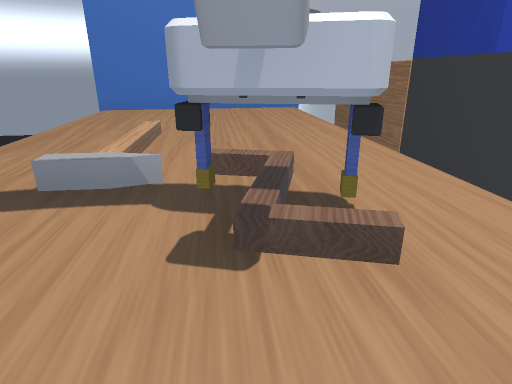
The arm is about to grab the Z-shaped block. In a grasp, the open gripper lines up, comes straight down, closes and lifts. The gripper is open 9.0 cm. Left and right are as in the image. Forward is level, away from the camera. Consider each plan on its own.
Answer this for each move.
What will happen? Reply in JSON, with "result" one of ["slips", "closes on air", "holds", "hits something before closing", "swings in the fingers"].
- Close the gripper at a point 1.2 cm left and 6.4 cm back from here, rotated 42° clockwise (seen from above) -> {"result": "slips"}
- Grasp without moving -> {"result": "holds"}
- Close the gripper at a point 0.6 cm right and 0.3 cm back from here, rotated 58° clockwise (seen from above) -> {"result": "hits something before closing"}
